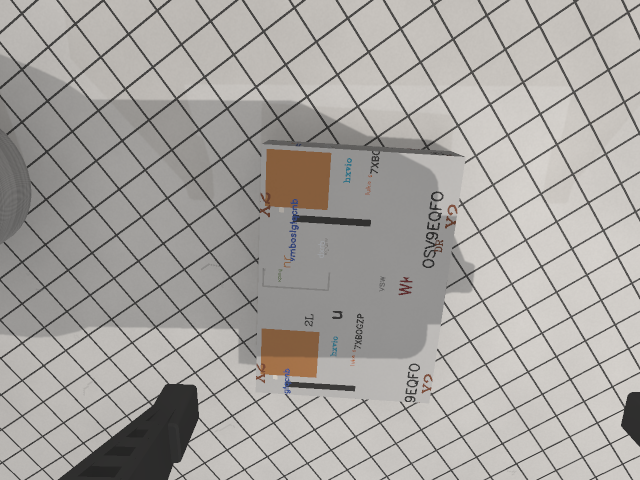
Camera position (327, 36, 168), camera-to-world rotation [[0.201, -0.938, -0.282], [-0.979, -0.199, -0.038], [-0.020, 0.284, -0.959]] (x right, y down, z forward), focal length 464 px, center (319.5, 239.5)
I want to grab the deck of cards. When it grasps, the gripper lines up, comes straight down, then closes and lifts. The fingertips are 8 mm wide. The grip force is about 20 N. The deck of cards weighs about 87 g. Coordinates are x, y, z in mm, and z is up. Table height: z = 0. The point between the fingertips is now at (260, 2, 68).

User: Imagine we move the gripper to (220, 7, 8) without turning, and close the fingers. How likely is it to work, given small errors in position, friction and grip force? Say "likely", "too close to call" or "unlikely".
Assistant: unlikely

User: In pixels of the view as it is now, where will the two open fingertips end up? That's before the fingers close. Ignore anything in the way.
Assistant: (213, 389) and (479, 393)

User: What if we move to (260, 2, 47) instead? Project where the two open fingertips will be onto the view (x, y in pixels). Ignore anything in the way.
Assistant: (218, 356) and (579, 362)
